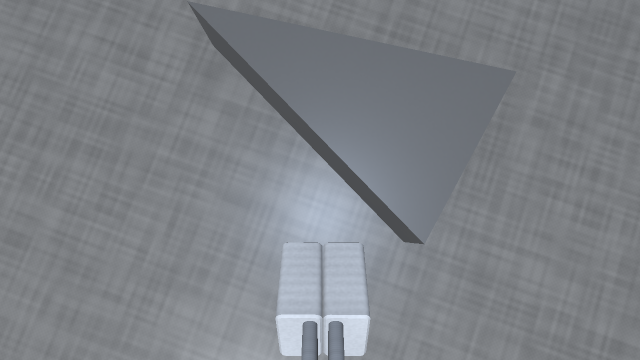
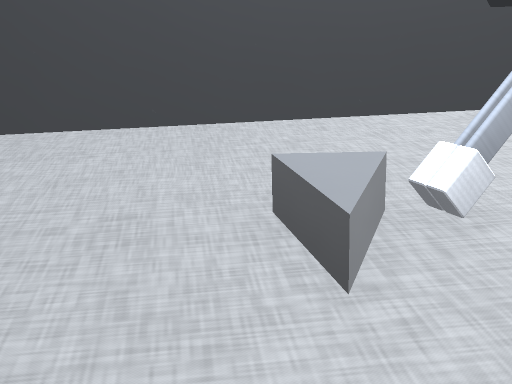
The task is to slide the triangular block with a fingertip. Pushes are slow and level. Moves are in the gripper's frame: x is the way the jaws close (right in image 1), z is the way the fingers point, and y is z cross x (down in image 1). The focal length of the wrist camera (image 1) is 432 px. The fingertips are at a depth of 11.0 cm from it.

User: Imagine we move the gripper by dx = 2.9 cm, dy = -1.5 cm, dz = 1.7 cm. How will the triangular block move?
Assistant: It slides, and turns counterclockwise by about 35° (seen from above).

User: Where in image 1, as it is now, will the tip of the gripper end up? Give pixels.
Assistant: (435, 176)

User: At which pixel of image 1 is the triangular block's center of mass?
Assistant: (368, 116)

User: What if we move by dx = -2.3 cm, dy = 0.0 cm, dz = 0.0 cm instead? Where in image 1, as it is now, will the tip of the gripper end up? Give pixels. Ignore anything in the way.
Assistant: (233, 263)
